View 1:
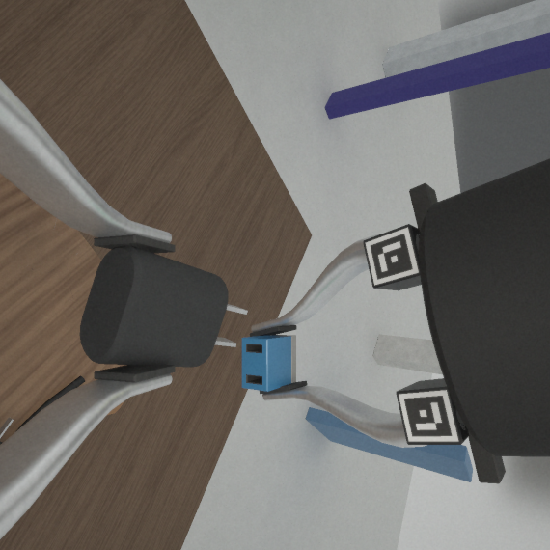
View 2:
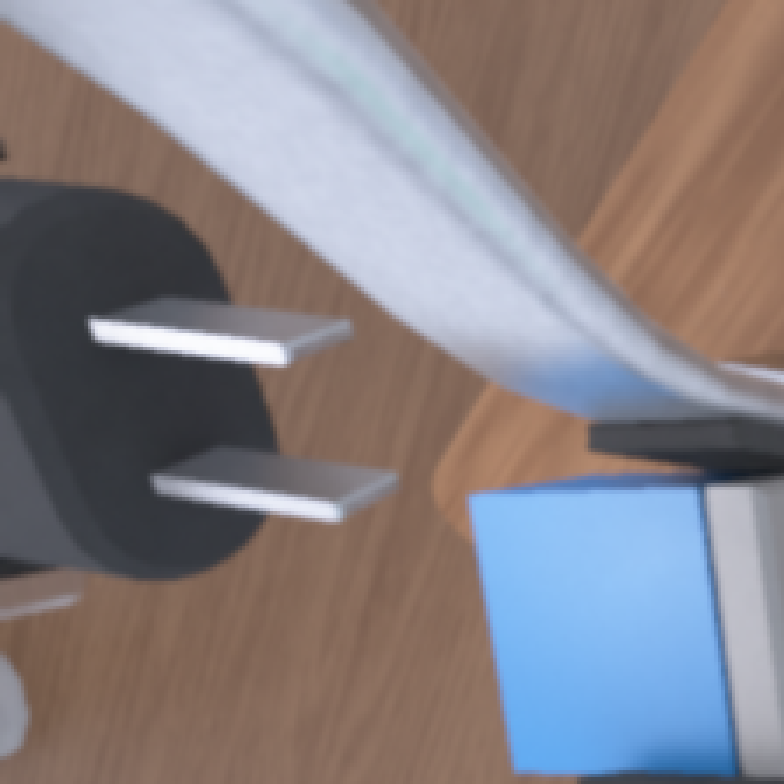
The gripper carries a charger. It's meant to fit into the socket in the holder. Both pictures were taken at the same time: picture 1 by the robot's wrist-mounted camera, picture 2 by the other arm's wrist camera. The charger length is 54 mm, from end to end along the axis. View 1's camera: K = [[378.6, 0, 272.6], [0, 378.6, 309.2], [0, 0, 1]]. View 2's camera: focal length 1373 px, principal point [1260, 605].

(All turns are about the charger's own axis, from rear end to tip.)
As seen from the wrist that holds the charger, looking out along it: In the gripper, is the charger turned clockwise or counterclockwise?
Clockwise
